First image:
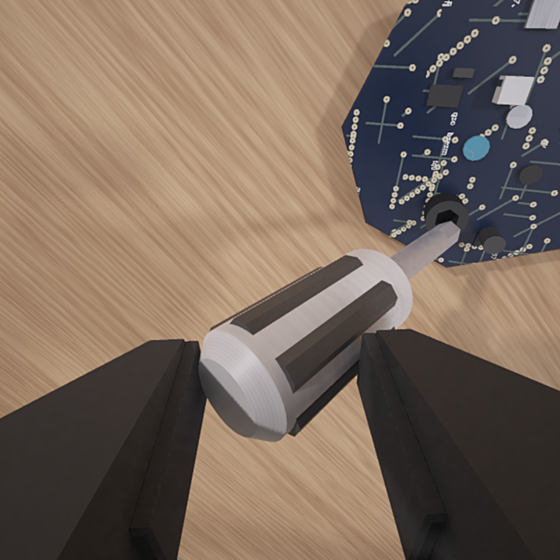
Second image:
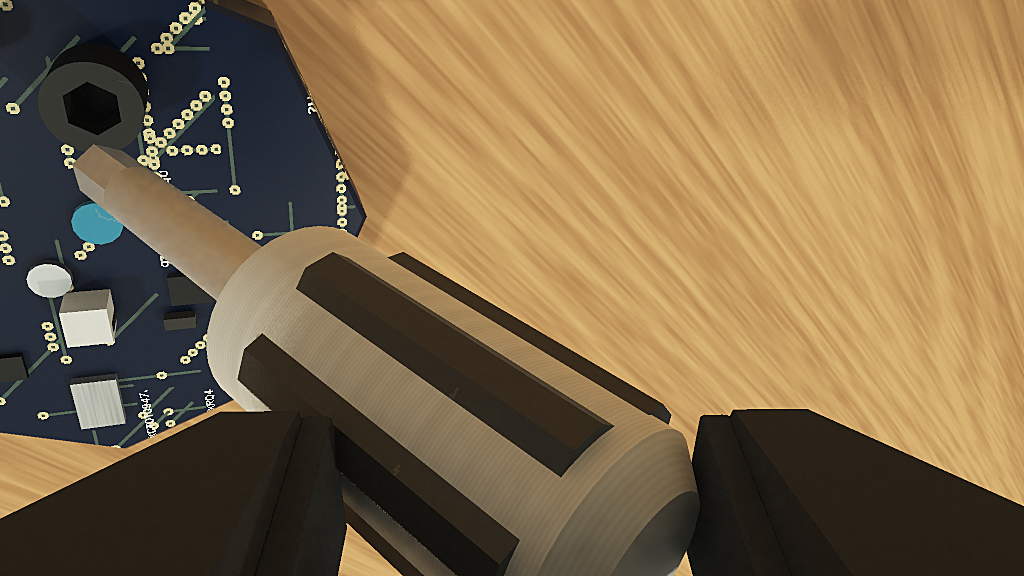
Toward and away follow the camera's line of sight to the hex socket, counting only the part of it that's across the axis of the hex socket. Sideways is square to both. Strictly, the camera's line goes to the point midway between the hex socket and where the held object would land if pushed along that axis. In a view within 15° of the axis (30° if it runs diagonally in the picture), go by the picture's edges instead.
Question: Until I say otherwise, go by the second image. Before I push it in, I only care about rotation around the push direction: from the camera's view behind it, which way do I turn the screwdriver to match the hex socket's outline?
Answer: Clockwise

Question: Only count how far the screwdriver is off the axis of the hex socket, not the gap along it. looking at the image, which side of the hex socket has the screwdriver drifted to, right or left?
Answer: right

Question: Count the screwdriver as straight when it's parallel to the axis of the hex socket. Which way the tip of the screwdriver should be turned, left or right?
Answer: It should be turned to the right.

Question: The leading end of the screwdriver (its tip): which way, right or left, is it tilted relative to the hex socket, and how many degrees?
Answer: Left, 25°

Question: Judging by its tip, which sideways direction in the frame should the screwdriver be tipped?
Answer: Right

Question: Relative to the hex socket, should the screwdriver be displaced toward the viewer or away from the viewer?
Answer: Toward the viewer
